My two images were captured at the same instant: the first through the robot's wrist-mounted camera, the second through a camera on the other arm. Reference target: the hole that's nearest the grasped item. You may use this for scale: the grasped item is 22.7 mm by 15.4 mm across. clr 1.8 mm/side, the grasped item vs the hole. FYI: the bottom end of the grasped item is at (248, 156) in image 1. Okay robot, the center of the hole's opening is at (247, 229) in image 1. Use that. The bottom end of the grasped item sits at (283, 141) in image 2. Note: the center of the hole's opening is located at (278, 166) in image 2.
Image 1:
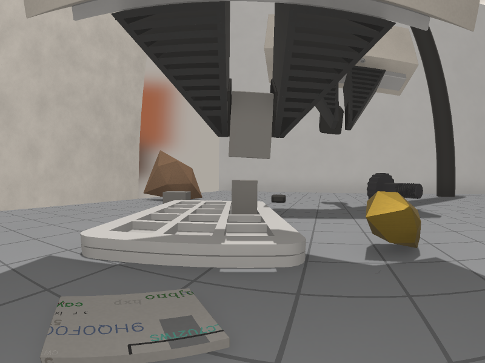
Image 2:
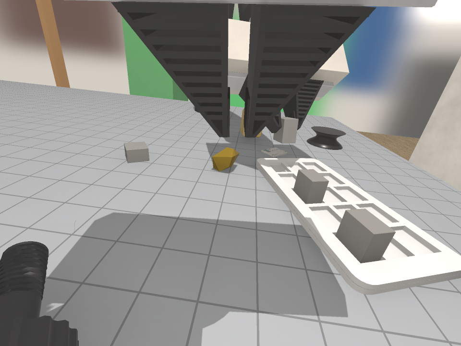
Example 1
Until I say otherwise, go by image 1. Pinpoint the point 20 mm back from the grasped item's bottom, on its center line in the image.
(251, 108)
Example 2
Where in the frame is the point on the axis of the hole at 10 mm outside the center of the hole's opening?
(248, 205)
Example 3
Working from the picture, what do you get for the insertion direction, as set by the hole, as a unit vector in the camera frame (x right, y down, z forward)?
[-0.01, 1.00, 0.01]
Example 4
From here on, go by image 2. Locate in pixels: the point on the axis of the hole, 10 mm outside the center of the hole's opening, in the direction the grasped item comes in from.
(280, 158)
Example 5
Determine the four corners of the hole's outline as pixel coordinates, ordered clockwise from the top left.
(266, 162), (281, 162), (291, 171), (275, 172)
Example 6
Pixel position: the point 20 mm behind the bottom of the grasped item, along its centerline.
(285, 122)
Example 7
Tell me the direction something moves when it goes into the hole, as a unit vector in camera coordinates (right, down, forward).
[-0.09, 0.90, 0.43]
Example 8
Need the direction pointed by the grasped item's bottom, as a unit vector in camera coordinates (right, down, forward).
[-0.02, 0.94, 0.33]
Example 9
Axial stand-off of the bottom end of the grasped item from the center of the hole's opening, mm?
30 mm
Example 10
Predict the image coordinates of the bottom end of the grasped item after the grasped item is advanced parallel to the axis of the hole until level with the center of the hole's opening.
(278, 166)
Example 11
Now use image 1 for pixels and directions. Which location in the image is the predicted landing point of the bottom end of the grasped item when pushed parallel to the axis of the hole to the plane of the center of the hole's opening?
(247, 229)
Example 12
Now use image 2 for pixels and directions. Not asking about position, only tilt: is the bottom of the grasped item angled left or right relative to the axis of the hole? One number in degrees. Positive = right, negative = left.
6
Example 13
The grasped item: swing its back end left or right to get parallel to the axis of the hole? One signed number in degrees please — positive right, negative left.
6
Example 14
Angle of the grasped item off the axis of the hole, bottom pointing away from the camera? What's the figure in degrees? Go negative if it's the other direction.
-5
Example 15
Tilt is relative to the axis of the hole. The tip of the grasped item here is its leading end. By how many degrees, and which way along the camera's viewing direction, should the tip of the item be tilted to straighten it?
5° away from the camera
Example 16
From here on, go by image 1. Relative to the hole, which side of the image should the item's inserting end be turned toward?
Right
